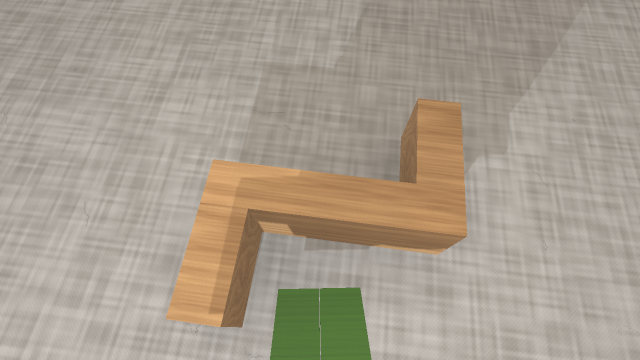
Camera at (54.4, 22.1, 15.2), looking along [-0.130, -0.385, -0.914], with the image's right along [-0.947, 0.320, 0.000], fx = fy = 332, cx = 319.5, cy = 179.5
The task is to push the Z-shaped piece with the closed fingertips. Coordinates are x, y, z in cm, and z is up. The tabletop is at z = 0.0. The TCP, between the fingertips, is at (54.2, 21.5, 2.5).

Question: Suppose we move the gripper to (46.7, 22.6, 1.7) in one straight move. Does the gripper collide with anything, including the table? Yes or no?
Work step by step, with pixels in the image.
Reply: Path of the gripper's tip: (319, 309) to (508, 274)
Height above the table: 2.5 cm to 1.7 cm
Nothing is in the way.
Answer: No

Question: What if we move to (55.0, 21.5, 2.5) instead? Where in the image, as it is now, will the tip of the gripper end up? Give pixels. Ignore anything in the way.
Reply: (297, 317)
